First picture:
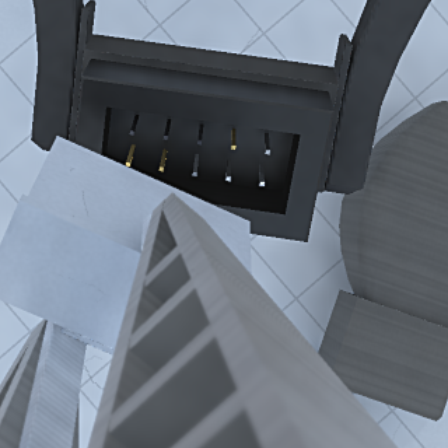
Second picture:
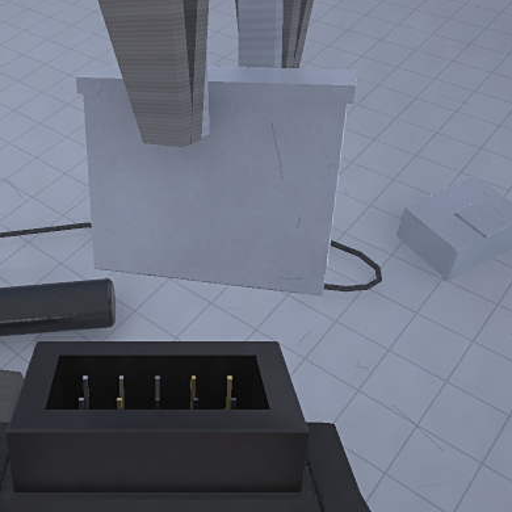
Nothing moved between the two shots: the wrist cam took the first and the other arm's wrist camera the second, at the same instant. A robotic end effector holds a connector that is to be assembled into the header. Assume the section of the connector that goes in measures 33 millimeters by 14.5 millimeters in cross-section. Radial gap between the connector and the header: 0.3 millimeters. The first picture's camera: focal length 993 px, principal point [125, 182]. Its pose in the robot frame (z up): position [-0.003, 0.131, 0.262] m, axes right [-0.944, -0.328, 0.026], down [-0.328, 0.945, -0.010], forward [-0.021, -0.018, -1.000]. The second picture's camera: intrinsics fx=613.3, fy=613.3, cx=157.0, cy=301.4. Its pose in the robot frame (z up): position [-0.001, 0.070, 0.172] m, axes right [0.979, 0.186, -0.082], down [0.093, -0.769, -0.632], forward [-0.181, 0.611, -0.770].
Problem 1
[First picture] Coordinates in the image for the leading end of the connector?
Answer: [135, 216]
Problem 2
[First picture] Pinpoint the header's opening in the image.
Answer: [196, 161]
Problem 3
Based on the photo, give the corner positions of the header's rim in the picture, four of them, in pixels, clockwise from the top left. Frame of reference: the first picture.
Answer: [106, 106], [300, 134], [285, 214], [97, 187]
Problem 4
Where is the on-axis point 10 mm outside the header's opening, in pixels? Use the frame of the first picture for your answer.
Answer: [194, 182]
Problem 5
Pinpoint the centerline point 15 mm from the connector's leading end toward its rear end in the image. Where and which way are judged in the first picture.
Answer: [126, 258]
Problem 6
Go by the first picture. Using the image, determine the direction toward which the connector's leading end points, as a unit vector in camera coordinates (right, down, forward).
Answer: [0.10, -0.37, 0.92]
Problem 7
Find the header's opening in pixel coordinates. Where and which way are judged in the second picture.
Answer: [157, 380]
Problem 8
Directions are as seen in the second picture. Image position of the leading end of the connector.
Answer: [213, 263]
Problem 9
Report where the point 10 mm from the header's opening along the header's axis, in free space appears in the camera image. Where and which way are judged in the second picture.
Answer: [157, 326]
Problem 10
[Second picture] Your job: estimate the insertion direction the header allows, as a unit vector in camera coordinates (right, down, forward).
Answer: [0.00, 0.89, 0.46]
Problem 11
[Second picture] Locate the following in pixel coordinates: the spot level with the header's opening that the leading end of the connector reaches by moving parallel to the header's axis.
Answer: [208, 368]
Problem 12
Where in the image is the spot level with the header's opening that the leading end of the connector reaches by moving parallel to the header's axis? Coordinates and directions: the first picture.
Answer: [146, 172]
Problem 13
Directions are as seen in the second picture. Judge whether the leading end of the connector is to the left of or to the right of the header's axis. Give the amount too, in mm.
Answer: Right, 8 mm
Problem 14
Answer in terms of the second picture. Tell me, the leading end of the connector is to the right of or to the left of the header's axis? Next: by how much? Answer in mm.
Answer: Right, 8 mm
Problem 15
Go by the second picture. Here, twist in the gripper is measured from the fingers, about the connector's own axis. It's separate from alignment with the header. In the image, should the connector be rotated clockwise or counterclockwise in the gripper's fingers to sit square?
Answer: clockwise
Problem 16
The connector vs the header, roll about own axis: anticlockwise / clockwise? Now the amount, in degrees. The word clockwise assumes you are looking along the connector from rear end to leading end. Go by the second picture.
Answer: Clockwise, 17 degrees
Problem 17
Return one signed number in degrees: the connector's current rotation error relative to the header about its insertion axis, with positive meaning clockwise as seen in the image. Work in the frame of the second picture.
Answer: 17
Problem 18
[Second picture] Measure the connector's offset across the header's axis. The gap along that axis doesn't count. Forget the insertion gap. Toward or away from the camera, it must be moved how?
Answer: Toward the camera
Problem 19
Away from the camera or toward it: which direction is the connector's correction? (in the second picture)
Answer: Toward the camera.
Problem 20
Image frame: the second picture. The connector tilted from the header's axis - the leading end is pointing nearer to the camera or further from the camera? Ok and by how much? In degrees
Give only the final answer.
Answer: 0 degrees
